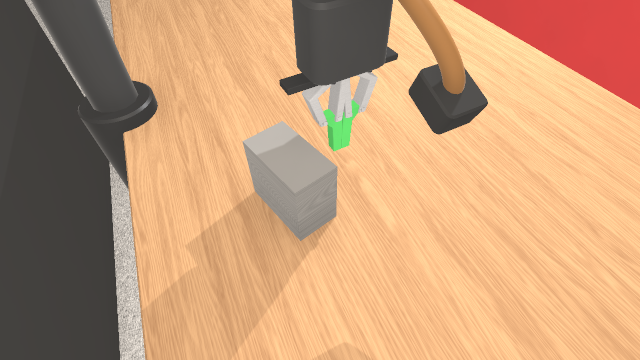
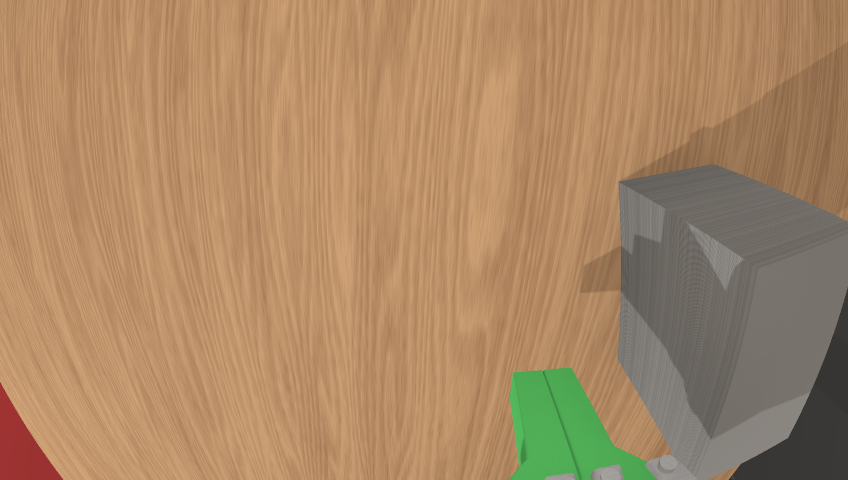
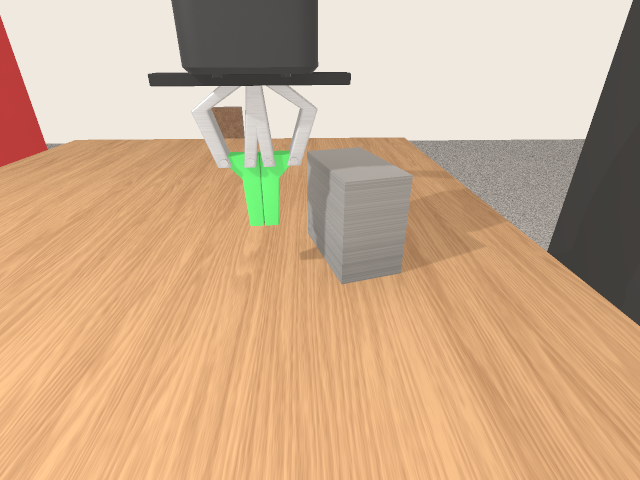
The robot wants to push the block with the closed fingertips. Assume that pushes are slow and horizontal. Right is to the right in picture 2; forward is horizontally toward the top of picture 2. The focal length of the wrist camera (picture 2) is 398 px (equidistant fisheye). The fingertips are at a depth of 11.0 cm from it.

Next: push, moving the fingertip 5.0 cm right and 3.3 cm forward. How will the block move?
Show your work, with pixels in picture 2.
The push goes from (540, 383) to (708, 280).
In picture 2, it goes mostly right.
The center of mass is at (717, 313). Projected to the push's height, it's at (720, 316).
The push's line passes above the center of mass.
Pushing right, above the center of mass, turns it clockwise.
Answer: It slides, and turns clockwise by about 25° (seen from above).
